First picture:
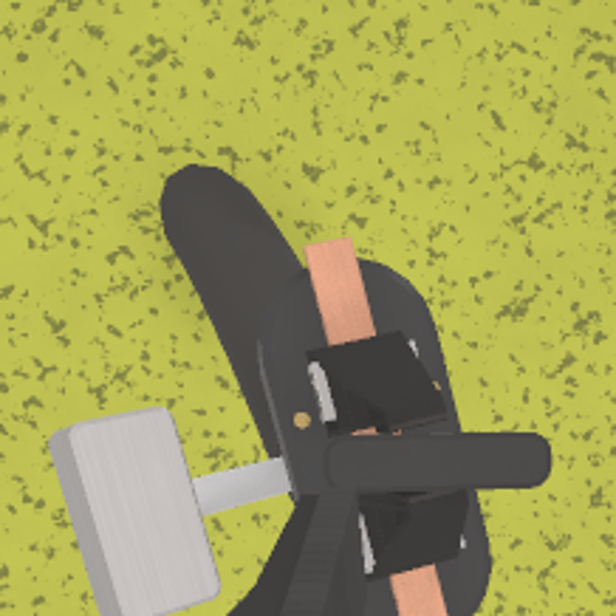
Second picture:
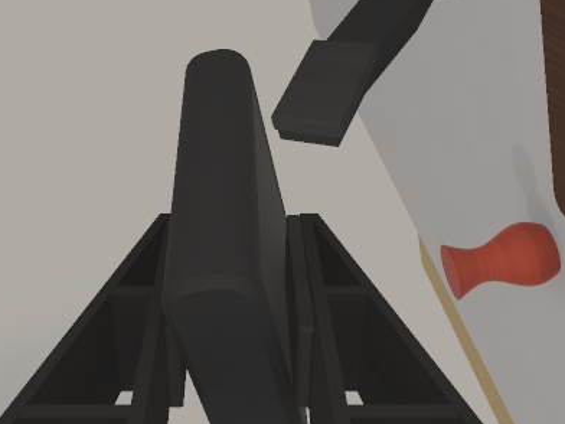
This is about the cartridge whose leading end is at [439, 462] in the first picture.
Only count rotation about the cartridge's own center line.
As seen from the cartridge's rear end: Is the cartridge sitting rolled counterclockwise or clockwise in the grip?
Counterclockwise
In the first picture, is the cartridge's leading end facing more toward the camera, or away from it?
Toward
